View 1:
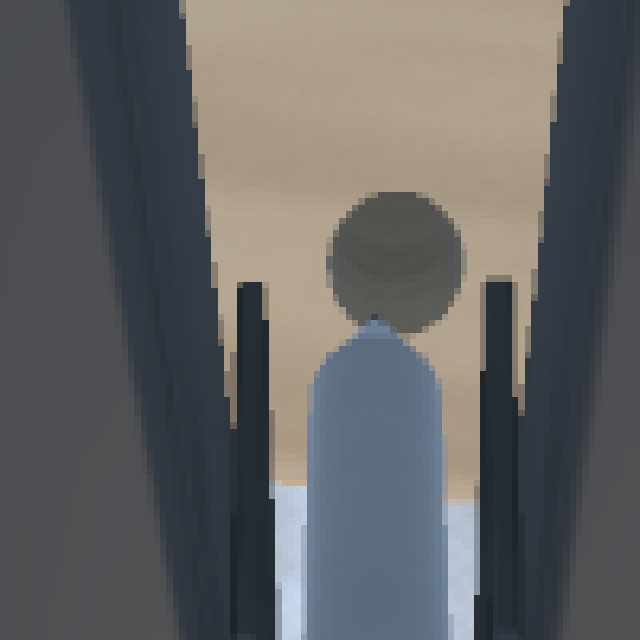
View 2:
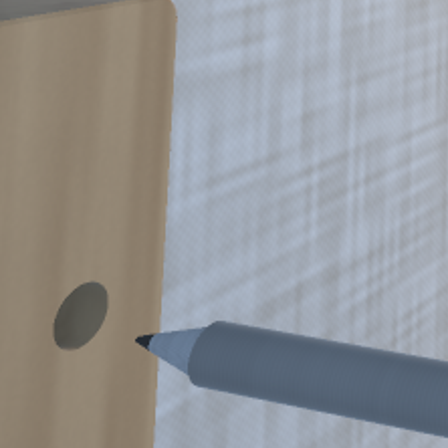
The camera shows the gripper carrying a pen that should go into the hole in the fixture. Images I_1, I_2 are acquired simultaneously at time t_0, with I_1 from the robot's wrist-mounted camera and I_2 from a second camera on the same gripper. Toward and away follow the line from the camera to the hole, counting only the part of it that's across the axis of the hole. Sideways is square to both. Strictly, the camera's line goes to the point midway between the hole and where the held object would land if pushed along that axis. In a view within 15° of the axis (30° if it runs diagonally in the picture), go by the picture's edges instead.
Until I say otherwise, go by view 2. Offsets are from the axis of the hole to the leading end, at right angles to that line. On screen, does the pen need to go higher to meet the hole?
Yes

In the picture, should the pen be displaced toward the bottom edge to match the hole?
No

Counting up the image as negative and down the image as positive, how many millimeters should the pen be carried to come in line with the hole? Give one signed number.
-1.4 mm
